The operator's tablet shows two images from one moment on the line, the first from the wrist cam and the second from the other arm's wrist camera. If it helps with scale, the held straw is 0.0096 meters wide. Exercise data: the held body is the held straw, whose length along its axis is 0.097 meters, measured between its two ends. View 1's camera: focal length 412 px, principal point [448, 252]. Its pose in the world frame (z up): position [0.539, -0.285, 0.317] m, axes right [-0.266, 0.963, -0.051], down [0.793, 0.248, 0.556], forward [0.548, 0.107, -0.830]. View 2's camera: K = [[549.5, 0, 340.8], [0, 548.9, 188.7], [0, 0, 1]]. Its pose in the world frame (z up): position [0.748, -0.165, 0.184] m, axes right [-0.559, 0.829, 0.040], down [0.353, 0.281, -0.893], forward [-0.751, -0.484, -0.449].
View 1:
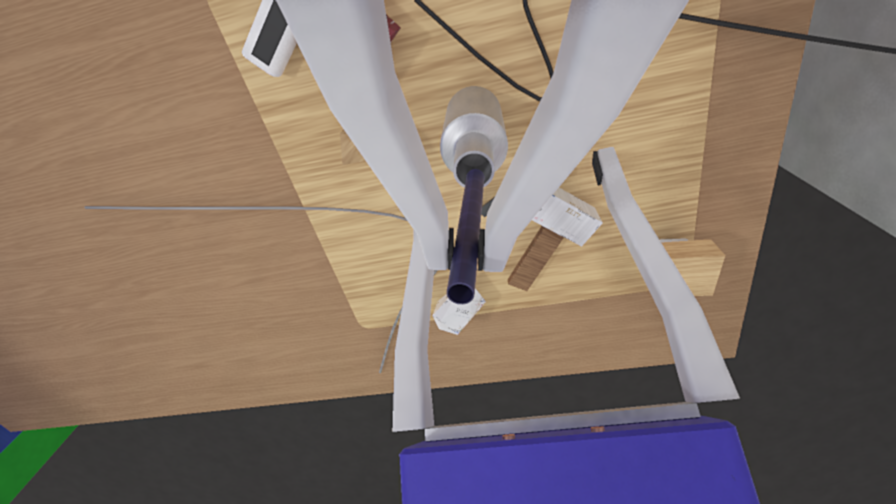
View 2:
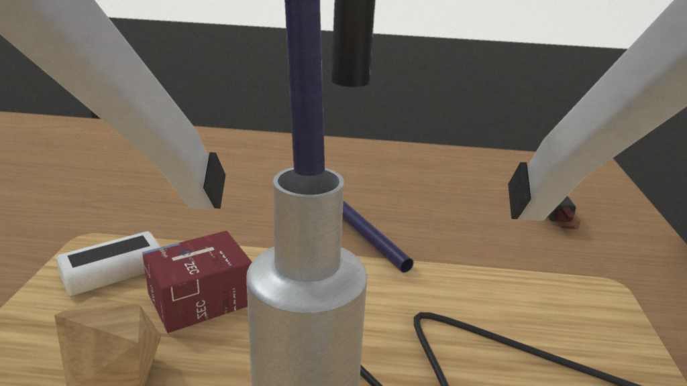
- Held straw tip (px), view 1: [475, 177]
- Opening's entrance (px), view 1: [473, 170]
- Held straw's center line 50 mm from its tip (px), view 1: [469, 224]
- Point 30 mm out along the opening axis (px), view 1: [473, 195]
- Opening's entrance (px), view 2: [308, 180]
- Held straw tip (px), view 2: [309, 169]
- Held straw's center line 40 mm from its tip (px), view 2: [303, 37]
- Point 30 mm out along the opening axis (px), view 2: [310, 88]
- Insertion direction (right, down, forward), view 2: [-0.04, 0.89, 0.45]
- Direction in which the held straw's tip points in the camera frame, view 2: [0.01, 0.90, 0.43]
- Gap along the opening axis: 4.8 mm
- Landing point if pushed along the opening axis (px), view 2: [309, 183]
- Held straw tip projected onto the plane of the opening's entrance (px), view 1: [475, 174]
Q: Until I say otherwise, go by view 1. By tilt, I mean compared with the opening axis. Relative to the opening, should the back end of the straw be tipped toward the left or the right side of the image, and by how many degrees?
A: Toward the right side, 3 degrees
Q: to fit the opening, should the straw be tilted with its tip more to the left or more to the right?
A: left
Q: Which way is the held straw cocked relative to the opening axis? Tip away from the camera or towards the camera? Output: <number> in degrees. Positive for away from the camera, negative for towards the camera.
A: 0
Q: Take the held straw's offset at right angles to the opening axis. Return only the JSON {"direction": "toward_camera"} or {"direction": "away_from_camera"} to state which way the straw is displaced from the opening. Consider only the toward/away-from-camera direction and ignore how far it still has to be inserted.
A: {"direction": "away_from_camera"}
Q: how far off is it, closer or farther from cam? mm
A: farther, 1.9 mm
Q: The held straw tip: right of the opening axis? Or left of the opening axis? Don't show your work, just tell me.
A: Right
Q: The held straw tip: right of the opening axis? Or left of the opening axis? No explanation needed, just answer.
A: Right
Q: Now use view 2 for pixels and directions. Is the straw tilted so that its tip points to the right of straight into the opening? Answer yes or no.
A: yes
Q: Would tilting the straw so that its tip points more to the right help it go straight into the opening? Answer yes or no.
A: no
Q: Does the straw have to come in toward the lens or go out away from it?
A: out
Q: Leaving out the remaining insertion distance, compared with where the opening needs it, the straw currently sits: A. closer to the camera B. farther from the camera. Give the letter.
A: A
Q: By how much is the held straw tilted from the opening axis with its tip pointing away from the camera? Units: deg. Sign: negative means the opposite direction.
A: -1
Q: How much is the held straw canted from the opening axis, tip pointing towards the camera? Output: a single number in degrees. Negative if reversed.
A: 1
